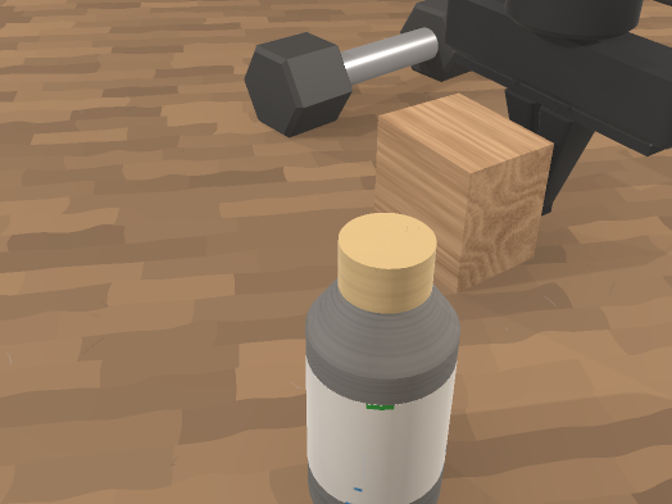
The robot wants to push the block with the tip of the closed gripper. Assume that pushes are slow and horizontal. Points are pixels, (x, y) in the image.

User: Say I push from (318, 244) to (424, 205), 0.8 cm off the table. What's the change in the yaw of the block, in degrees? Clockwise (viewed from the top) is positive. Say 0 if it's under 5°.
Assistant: 34
